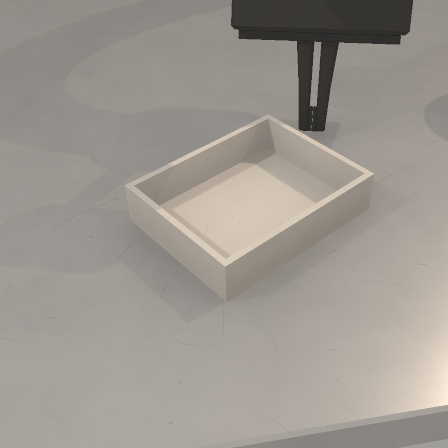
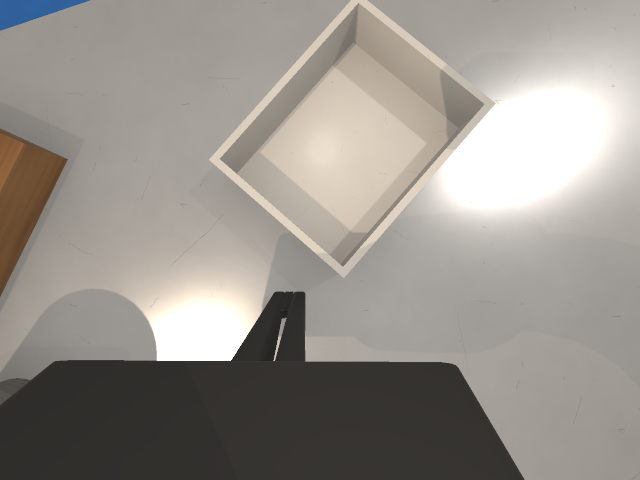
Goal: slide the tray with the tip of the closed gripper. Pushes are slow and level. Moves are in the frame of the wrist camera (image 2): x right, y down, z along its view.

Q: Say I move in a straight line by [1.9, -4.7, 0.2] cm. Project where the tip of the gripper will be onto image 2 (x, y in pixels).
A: [321, 215]

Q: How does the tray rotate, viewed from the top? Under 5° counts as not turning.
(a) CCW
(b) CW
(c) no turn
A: c
